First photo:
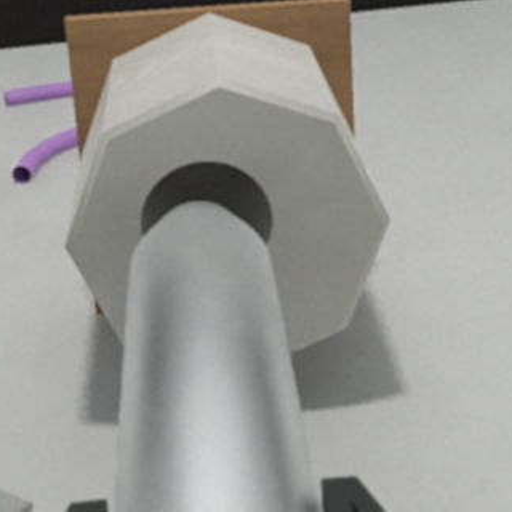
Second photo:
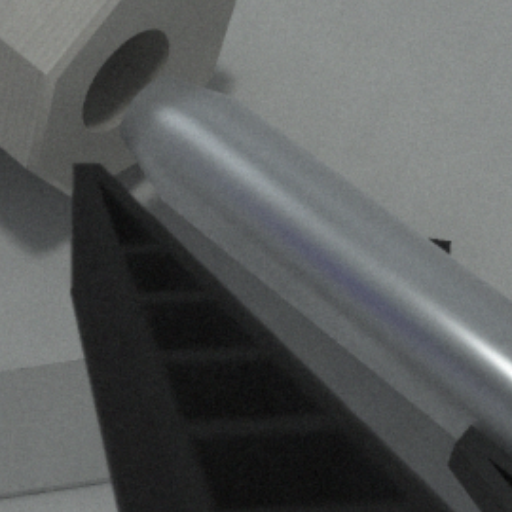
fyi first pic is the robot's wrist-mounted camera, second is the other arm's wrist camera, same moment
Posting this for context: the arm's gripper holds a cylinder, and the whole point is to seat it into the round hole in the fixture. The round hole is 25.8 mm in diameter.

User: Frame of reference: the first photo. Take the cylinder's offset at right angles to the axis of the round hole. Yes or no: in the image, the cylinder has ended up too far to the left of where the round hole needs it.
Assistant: Yes
